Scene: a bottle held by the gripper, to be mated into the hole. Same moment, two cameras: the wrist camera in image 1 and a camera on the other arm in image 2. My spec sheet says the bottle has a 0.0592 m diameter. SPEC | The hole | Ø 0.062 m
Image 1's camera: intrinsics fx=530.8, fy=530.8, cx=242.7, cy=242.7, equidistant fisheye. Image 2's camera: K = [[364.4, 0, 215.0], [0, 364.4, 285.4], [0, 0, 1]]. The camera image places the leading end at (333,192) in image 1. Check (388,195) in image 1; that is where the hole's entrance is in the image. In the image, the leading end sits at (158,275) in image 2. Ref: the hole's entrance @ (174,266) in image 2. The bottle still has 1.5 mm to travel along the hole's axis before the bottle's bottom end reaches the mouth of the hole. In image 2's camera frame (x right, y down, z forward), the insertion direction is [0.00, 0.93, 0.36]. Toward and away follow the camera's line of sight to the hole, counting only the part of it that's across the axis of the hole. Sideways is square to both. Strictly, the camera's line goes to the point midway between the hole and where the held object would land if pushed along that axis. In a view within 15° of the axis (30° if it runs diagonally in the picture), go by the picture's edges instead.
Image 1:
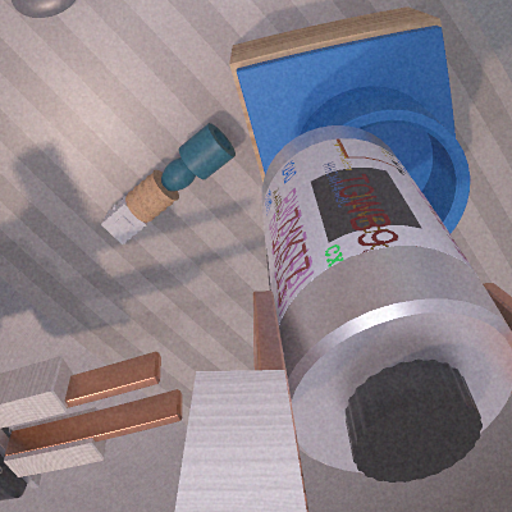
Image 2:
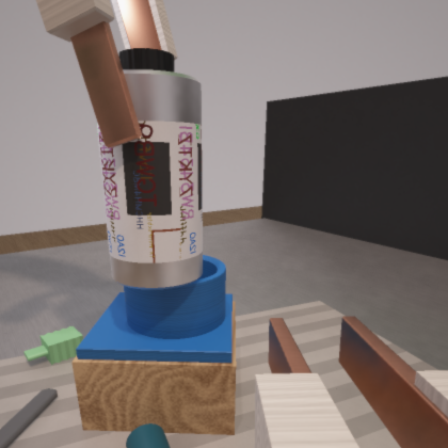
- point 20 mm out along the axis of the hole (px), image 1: (400,217)
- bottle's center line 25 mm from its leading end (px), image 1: (344,222)
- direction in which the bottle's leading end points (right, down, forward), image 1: [-0.01, -0.51, 0.86]
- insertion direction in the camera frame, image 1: [0.01, -0.51, 0.86]
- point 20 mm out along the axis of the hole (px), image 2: (173,239)
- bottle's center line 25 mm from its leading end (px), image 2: (156,238)
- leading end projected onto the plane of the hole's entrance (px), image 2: (158,277)
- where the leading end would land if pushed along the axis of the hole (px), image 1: (333,191)

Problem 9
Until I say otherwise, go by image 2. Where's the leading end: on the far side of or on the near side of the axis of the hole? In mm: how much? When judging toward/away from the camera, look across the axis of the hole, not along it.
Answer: near side, 21 mm

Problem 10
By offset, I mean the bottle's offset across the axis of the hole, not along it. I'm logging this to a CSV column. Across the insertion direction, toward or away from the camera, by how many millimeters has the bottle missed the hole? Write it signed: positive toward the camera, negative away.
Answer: 21

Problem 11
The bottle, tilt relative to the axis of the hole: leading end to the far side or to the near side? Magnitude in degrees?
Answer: near side, 1°
